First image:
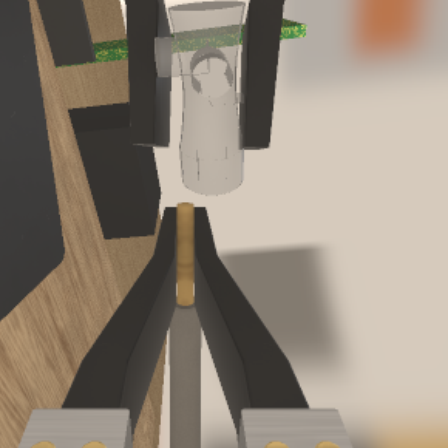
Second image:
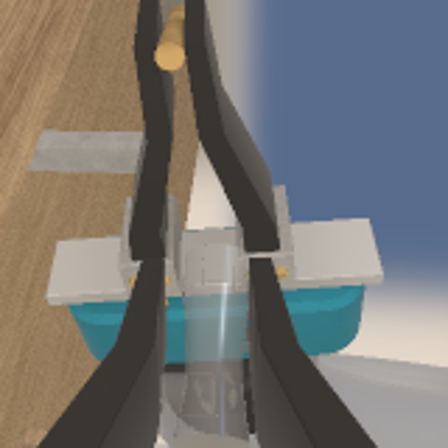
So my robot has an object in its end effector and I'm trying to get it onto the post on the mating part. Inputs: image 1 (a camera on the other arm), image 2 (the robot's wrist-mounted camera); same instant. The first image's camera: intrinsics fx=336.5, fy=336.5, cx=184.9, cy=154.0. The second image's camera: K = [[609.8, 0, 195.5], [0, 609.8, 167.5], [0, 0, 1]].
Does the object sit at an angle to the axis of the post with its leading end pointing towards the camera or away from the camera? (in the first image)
away

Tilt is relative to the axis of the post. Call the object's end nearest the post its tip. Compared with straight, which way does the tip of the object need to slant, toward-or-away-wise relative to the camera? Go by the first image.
Toward the camera

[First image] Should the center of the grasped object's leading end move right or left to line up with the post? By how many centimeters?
left, 0.81 cm

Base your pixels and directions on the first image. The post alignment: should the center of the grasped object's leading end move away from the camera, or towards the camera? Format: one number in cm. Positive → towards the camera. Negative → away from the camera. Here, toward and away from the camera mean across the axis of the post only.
-4.32

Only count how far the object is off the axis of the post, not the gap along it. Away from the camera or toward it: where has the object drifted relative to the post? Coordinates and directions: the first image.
Toward it

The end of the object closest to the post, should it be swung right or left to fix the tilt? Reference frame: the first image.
It should be swung left.

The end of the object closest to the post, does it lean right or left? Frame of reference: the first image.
It leans right.
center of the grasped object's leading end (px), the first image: (212, 177)
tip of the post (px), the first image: (185, 204)
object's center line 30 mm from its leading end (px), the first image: (208, 55)
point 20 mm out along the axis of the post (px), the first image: (185, 151)
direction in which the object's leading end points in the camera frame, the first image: [0.07, 0.87, 0.49]
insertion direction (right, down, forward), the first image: [0.00, 1.00, 0.07]
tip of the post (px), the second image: (169, 56)
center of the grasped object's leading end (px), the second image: (218, 259)
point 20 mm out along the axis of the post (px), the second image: (161, 86)
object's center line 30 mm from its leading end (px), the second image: (213, 393)
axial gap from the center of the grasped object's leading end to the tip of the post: 1.61 cm
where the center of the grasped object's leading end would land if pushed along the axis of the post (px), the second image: (218, 221)
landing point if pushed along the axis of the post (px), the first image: (212, 241)
